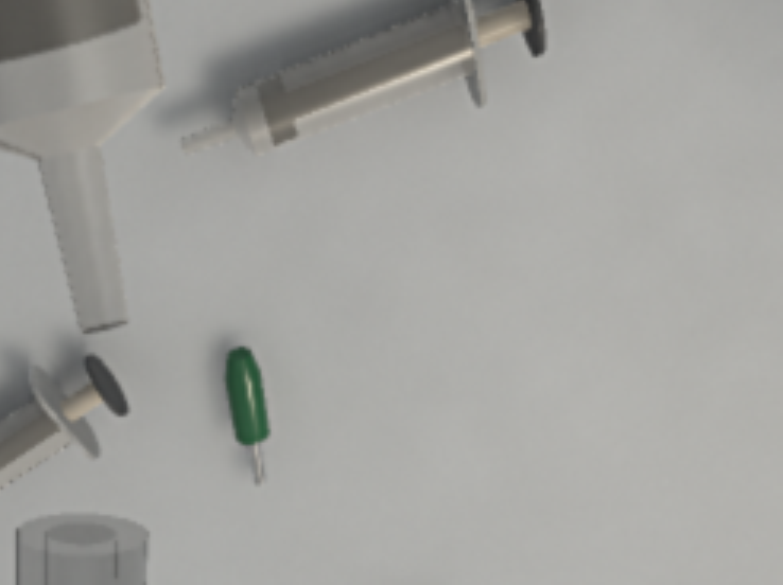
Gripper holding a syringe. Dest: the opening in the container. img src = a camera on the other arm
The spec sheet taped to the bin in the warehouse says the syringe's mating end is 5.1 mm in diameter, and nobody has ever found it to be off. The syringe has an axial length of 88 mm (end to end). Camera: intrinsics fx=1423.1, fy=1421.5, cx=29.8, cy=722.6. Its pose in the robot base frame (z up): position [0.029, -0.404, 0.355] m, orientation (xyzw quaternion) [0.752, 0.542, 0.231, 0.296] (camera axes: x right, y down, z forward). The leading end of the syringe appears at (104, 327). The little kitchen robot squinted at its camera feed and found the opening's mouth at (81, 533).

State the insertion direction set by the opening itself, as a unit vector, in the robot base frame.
[0.90, -0.30, 0.31]
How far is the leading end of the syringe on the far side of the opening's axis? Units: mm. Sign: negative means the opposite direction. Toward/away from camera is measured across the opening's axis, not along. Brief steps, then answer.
Tip at (104, 327), opening at (81, 533)
Gap along the axis ≈ 17.1 mm
Pushed straight in, it lands at (100, 523)
Its miss has a component of 9.8 px farther from the camera
Scale that way ≈ 3.56 px/mm
Offset = 9.8 / 3.56 = 2.8 mm
Answer: 2.8
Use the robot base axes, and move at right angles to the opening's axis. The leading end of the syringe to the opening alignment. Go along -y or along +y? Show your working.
Move right ≈ -1.6 mm, along [0.29, 0.95, 0.07]
Move farther from the camera ≈ -2.7 mm, along [0.32, -0.03, -0.95]
y: -1.6 × 0.95 + -2.7 × -0.03 = -1.4 mm
Answer: -y
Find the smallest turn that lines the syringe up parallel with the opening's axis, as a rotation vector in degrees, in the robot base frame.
[5, 3, -12]
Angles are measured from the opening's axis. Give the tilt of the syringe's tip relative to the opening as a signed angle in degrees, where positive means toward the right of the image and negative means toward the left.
+13°
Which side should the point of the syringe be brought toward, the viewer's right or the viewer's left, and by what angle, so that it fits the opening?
The viewer's left, 13°
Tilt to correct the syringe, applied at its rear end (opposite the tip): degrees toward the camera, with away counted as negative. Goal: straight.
4°
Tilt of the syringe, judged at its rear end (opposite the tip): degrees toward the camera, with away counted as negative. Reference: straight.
-4°
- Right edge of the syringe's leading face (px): (129, 321)
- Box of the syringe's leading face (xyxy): [80, 321, 129, 333]
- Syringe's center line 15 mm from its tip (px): (65, 138)
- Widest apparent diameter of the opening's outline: 70 px
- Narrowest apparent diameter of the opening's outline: 22 px
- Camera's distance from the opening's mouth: 12.5 cm
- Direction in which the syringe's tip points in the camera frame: [0.23, 0.91, 0.35]
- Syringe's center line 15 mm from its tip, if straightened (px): (109, 133)
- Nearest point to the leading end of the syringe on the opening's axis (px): (85, 333)
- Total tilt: 14°
